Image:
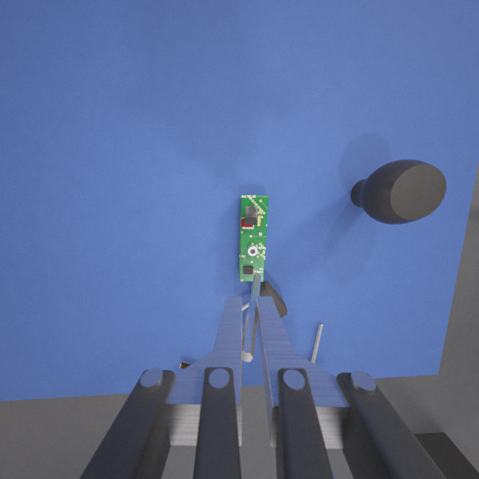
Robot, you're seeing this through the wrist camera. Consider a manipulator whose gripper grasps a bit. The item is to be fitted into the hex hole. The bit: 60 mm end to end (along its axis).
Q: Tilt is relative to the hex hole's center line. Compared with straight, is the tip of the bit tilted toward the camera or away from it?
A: The tip is tilted 2° away from the camera.
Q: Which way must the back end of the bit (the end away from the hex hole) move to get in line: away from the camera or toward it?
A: Away from the camera
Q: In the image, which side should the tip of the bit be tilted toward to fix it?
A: Left
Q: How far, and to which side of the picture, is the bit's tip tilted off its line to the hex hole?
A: 7° to the right
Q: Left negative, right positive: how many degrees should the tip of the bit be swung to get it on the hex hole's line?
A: -7°
